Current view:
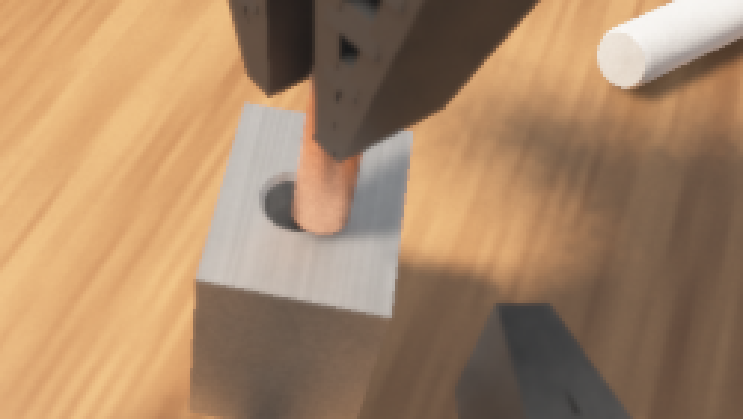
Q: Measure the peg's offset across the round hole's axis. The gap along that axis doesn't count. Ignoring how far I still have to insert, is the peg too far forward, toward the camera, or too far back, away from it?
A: It's too far forward.
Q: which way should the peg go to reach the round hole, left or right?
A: left
